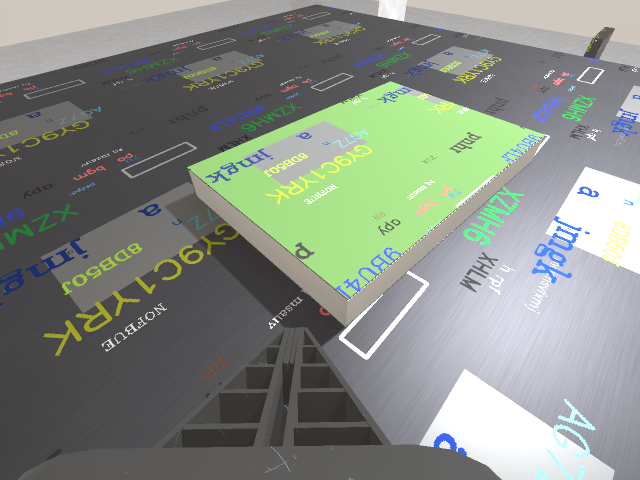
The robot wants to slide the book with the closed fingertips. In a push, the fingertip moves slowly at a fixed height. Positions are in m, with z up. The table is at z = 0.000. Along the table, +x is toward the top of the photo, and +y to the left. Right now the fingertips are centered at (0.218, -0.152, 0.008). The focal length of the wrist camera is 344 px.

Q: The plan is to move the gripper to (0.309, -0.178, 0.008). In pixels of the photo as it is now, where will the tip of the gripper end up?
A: (343, 209)

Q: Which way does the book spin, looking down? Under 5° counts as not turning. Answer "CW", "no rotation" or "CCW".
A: no rotation

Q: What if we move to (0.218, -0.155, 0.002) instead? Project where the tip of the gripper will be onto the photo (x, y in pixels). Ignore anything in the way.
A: (302, 351)

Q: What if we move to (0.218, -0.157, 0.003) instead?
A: (306, 350)
